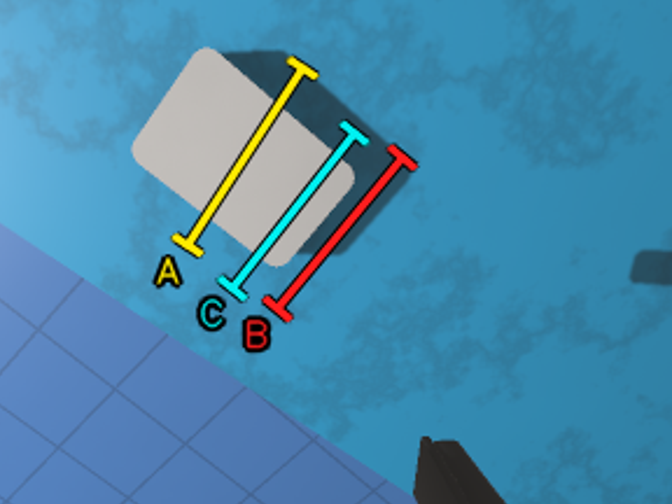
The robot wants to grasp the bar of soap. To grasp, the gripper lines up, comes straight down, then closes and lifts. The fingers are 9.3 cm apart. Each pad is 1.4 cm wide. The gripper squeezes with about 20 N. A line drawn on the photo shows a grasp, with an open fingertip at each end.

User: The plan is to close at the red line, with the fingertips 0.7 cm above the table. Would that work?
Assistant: No.
